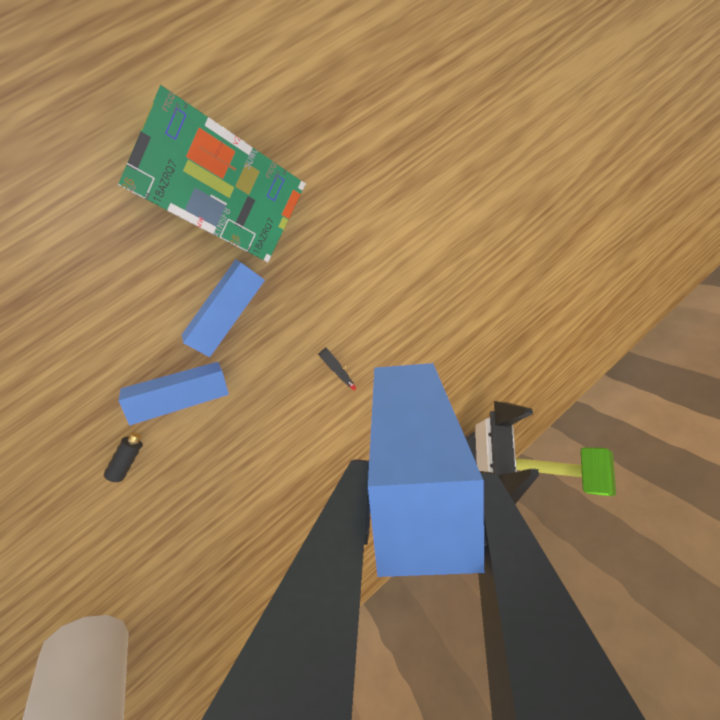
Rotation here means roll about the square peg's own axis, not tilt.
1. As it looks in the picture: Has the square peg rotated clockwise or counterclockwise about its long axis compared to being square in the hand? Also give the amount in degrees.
Counterclockwise, 10 deg
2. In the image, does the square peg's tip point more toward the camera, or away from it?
Away
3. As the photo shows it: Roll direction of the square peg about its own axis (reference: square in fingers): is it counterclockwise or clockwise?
Counterclockwise
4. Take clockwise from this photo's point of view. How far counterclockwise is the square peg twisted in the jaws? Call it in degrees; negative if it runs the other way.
10
